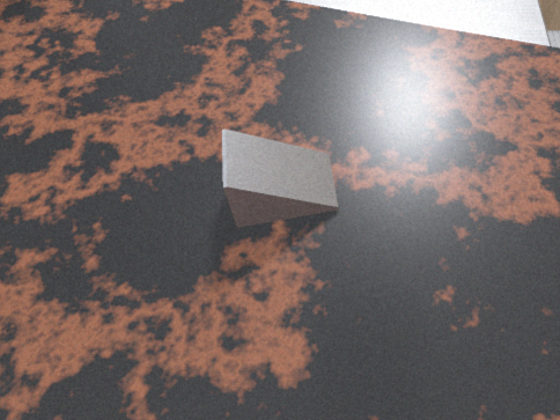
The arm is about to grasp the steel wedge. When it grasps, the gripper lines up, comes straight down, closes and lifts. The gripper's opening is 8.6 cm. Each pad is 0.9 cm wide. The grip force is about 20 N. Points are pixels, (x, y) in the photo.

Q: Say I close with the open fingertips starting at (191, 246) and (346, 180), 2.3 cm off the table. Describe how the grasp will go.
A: The fingers miss it, and close on air.
